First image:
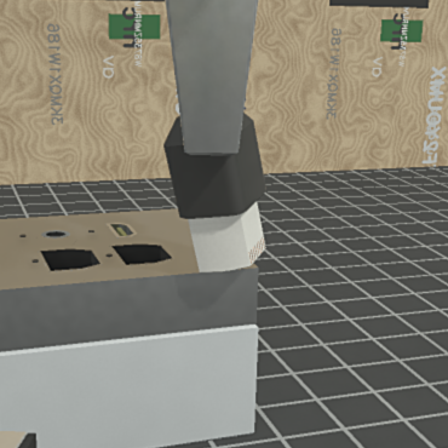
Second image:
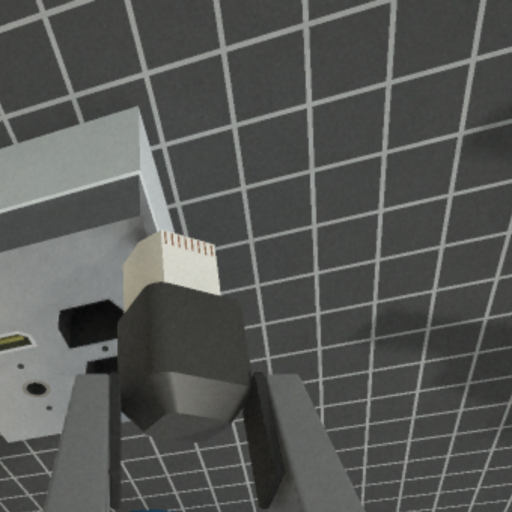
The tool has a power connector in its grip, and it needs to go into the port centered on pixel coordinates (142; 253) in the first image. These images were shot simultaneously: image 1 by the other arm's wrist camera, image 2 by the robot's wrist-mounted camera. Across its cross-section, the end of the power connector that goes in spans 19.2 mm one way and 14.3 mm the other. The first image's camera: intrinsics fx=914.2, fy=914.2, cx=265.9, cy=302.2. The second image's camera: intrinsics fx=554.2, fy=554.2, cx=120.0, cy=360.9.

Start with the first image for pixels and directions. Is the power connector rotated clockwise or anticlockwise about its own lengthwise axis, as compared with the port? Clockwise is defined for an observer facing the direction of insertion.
clockwise

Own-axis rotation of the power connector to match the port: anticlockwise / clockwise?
anticlockwise

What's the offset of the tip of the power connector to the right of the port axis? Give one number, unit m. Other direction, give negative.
+0.027

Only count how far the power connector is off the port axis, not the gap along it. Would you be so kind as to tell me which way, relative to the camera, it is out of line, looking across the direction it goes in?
Toward the camera

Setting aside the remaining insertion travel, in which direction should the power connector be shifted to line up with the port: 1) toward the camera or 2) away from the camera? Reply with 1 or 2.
2

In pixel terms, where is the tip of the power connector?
[235, 258]

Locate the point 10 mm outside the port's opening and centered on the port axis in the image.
[142, 221]

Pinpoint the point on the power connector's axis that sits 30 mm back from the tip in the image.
[214, 157]

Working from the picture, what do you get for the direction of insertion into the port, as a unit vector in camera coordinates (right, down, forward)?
[-0.04, 0.94, 0.35]

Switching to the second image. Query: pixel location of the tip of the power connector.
[173, 255]

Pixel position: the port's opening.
[93, 323]

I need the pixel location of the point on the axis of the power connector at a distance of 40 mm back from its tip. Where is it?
[185, 414]

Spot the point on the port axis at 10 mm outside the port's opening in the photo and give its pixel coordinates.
[91, 350]

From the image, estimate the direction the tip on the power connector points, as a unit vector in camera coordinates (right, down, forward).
[-0.02, -0.88, 0.48]

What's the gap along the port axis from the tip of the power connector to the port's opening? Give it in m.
0.005 m

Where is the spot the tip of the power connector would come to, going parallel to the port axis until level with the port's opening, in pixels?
[171, 242]

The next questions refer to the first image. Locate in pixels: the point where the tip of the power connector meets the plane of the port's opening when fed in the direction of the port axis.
[234, 275]

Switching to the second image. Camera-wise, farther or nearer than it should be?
Nearer

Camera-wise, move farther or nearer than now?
Farther
